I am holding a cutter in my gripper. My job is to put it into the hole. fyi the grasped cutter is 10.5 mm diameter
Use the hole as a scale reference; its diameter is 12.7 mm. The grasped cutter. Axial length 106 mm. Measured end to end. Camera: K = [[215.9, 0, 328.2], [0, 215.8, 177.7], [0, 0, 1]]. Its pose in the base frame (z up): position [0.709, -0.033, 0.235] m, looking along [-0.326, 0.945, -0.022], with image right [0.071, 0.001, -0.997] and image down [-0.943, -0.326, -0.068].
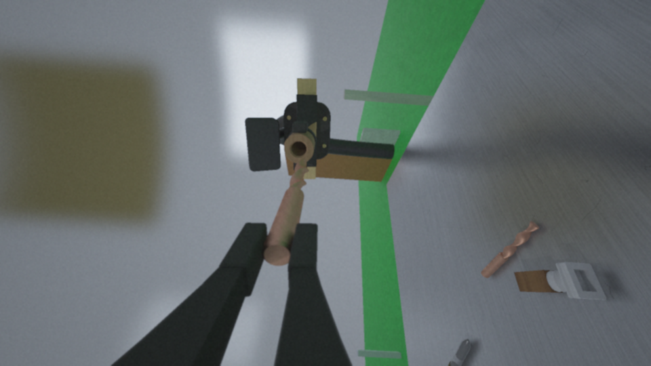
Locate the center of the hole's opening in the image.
(298,149)
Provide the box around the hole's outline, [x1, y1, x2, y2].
[291, 141, 306, 156]
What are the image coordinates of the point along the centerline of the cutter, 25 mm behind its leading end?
(300,175)
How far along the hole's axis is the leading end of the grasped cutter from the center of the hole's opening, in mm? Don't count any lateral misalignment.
Unclear from nearly end-on: about 7 to 27 mm. A side view would help.
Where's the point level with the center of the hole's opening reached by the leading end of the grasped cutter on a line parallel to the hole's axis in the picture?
(304,160)
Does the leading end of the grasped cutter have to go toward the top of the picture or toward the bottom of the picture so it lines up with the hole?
Up
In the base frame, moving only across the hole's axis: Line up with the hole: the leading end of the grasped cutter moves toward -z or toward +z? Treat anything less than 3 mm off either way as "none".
+z
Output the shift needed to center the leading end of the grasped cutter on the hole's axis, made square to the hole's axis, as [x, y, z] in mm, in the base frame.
[9.5, -0.3, 5.1]
